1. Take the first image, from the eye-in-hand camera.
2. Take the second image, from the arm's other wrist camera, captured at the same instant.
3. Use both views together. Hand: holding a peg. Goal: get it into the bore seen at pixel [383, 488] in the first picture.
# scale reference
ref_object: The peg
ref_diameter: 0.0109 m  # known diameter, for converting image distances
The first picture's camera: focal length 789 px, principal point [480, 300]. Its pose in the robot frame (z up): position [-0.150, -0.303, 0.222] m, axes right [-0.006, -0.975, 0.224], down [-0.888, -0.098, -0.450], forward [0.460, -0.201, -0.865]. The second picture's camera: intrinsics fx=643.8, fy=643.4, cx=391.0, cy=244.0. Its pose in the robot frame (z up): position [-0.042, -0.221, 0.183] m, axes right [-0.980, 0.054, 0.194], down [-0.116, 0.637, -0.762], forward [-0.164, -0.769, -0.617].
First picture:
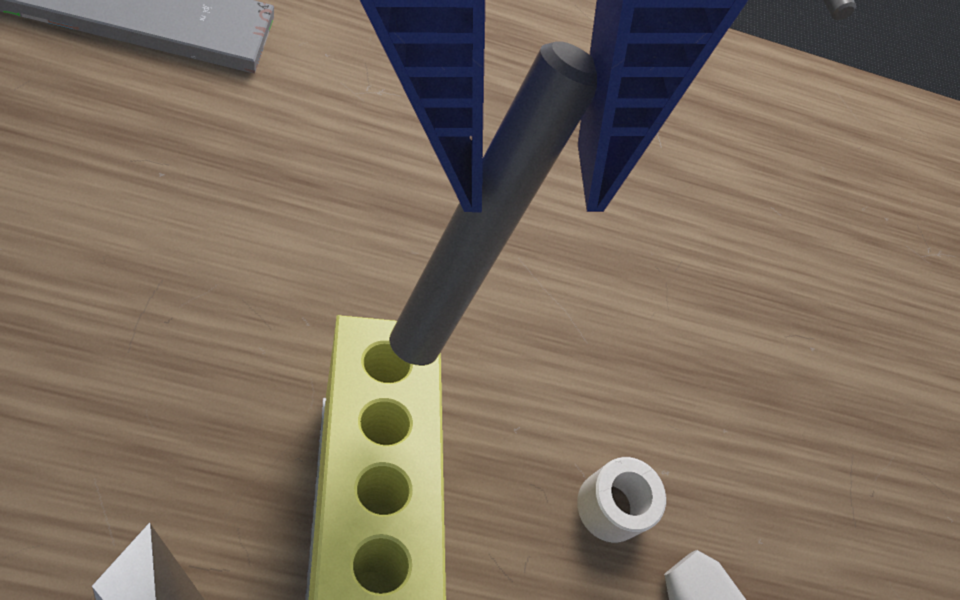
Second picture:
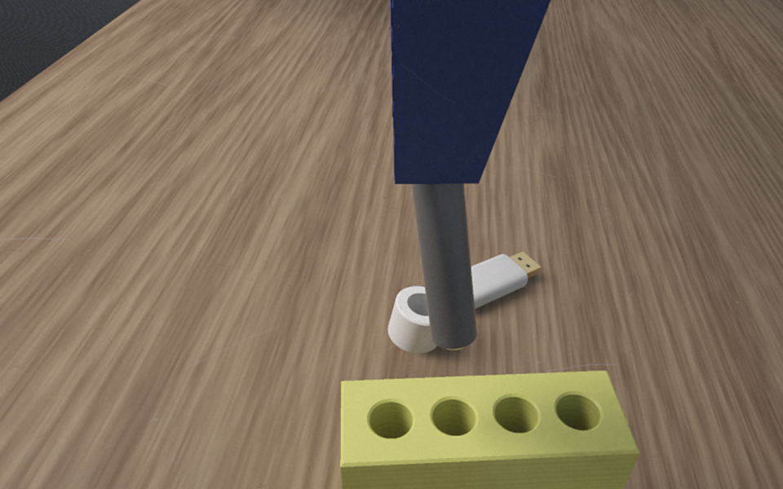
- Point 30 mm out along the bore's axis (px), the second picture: [533, 335]
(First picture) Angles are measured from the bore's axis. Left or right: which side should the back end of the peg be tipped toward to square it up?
Left
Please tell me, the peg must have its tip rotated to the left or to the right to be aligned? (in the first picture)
To the right.
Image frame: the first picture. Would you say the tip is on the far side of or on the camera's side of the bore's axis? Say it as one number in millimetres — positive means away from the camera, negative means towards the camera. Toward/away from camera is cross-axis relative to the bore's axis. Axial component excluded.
18.0
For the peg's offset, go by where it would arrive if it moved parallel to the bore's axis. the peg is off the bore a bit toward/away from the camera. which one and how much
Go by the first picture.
away, 18.0 mm
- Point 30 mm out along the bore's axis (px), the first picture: [403, 420]
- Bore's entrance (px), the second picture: [516, 413]
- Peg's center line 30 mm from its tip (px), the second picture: [442, 226]
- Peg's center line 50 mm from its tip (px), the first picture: [519, 158]
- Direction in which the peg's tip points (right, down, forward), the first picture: [-0.41, 0.67, 0.62]
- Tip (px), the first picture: [411, 349]
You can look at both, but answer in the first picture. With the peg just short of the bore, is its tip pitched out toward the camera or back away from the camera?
Out toward the camera
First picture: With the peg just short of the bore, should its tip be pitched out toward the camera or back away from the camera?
Back away from the camera
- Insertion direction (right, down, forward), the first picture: [-0.22, 0.61, 0.76]
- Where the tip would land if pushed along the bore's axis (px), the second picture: [447, 410]
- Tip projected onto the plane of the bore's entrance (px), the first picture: [393, 416]
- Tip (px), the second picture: [454, 339]
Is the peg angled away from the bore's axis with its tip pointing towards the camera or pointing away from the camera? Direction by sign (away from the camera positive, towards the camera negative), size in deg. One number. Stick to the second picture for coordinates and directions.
-10
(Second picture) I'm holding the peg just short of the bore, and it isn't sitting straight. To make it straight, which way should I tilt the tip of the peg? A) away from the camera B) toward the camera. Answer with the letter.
A
